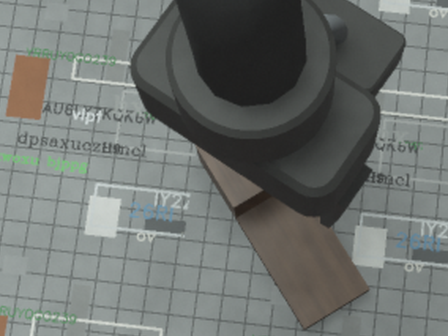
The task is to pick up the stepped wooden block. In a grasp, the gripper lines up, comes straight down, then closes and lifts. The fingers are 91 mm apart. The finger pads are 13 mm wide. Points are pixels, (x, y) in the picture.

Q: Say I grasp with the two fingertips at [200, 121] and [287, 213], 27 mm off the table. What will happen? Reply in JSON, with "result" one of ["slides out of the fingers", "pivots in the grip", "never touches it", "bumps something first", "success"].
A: {"result": "success"}
